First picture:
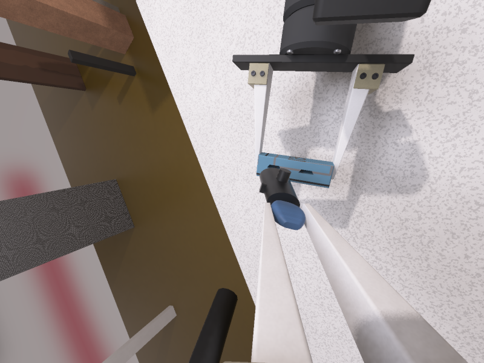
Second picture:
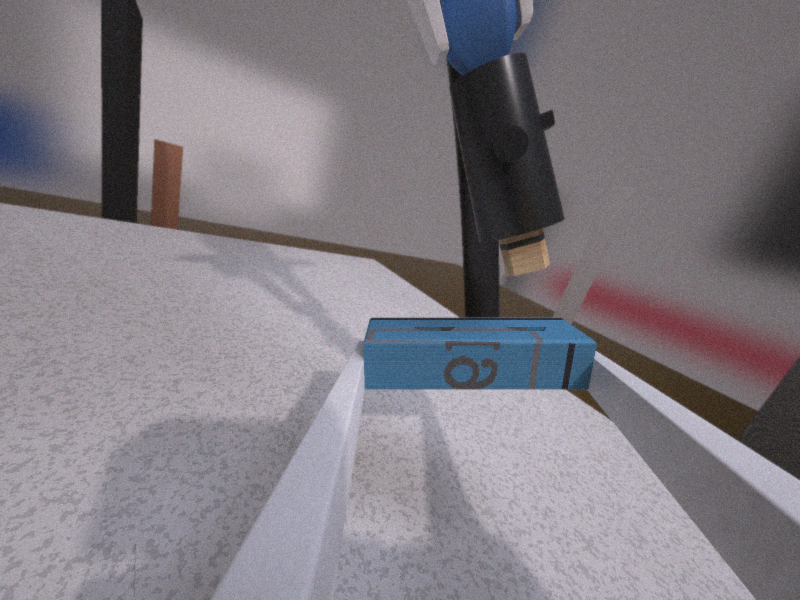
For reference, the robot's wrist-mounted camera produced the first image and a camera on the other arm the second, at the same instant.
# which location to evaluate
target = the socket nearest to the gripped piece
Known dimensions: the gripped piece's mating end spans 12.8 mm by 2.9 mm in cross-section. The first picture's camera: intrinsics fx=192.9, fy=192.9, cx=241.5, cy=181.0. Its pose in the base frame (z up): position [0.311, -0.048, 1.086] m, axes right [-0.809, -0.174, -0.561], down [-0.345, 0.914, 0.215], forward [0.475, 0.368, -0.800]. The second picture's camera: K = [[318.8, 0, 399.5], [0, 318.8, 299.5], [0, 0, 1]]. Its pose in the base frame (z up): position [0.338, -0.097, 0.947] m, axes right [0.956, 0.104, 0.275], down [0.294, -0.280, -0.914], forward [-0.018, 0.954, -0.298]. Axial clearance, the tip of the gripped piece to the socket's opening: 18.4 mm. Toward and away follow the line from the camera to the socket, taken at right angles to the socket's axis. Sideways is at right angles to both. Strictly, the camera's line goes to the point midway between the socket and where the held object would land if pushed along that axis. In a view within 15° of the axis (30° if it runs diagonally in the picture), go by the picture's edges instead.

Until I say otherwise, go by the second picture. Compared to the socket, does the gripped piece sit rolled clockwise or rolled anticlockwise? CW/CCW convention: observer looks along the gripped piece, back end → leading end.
clockwise
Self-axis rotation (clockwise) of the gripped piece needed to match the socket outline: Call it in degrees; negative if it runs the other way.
-10.9
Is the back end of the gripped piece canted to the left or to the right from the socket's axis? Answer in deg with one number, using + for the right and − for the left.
-16.7
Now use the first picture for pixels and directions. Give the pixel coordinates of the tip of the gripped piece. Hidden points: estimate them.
[272, 172]
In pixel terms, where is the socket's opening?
[274, 166]
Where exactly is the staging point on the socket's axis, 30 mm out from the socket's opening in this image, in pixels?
[268, 175]
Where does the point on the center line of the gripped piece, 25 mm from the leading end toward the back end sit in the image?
[276, 184]
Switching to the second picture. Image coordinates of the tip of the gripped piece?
[528, 271]
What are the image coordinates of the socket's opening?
[527, 329]
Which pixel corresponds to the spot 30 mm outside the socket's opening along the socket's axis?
[539, 232]
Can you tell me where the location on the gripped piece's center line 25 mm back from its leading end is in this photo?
[511, 188]
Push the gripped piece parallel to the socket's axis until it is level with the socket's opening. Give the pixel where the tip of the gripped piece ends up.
[522, 328]
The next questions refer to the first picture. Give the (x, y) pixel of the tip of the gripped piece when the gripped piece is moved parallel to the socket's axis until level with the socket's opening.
[275, 167]
